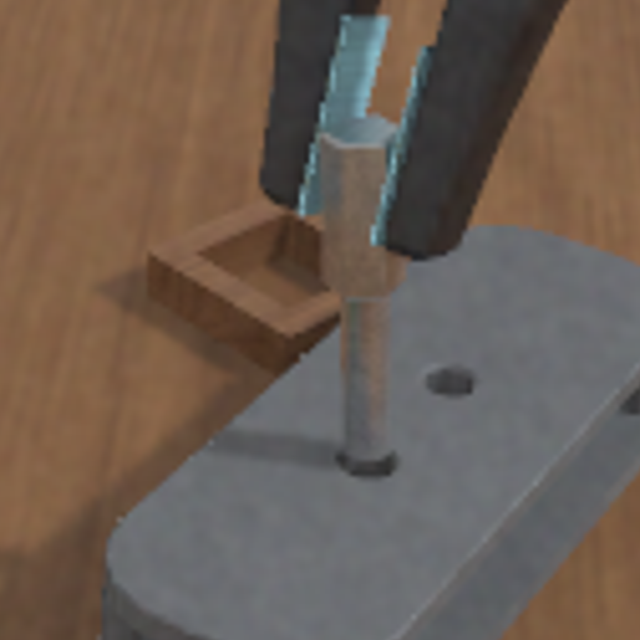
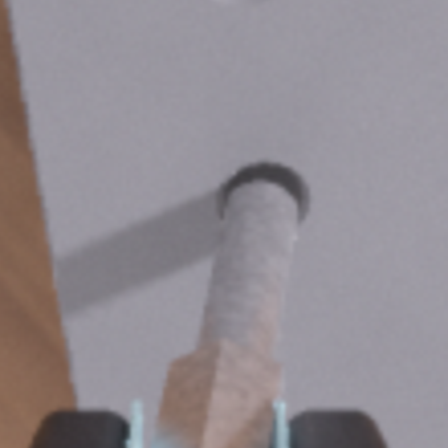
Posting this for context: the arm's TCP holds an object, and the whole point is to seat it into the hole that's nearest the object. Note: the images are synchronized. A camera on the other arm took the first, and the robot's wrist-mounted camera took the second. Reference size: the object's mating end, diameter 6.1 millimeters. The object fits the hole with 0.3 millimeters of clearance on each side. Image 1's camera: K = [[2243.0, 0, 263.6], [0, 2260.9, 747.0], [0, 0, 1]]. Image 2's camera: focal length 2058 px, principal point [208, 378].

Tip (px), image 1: [367, 449]
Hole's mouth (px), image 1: [367, 460]
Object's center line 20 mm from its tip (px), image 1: [365, 301]
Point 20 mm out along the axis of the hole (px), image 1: [384, 320]
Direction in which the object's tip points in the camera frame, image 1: [0.04, 0.79, 0.61]
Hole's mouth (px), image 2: [263, 201]
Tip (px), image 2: [261, 211]
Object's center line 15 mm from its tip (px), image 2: [240, 324]
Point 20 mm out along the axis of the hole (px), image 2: [270, 353]
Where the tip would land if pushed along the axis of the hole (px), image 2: [261, 201]
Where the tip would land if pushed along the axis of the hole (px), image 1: [366, 459]
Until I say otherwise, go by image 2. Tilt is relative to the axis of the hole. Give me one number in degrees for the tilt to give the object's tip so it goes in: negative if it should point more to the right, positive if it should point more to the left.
+8°
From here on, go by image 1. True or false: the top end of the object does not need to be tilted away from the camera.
True
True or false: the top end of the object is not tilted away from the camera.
False
